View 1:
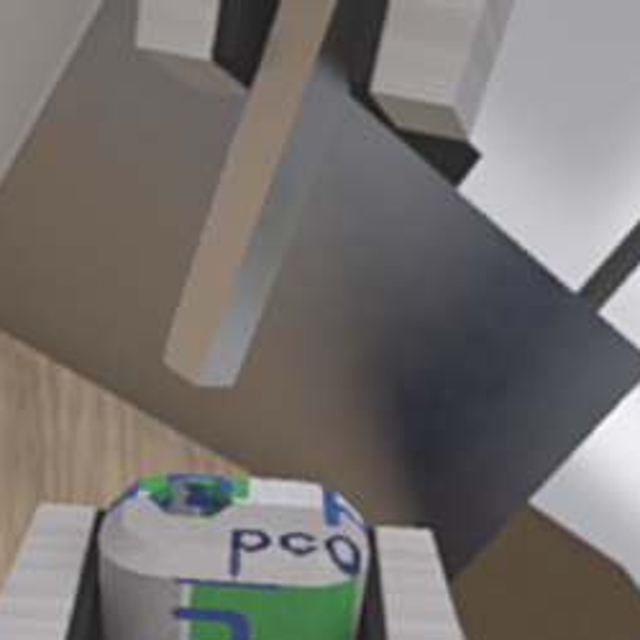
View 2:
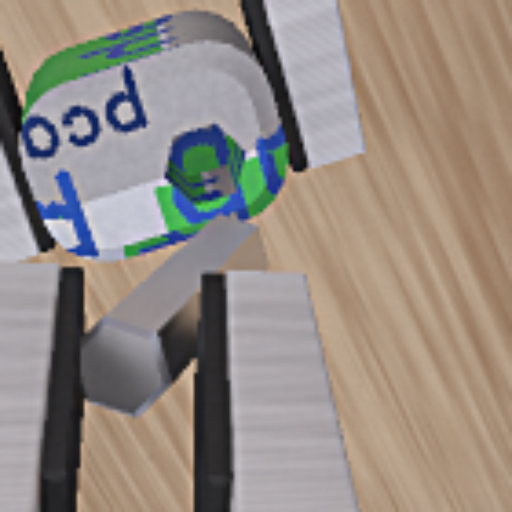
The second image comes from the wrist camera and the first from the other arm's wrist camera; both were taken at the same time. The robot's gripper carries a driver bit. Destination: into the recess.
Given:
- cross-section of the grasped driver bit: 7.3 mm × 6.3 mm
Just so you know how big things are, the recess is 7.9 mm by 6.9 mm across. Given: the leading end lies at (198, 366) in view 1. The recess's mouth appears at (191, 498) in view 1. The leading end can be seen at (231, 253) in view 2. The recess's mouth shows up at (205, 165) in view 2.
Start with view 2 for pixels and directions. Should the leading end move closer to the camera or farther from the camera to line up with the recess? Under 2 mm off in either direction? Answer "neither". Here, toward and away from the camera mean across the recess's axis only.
closer
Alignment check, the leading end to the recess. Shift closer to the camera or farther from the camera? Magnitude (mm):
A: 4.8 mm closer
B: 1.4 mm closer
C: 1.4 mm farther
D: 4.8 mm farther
A
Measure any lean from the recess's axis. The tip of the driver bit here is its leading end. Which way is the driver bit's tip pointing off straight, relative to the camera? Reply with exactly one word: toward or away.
away
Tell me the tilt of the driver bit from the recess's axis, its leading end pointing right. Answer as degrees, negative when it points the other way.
17
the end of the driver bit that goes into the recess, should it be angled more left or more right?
left
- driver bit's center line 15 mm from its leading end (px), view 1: (257, 204)
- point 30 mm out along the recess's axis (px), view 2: (238, 289)
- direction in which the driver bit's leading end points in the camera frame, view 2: [0.24, -0.37, 0.90]
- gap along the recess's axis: 10.5 mm
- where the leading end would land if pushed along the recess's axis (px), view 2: (220, 213)
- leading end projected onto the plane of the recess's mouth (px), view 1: (194, 475)
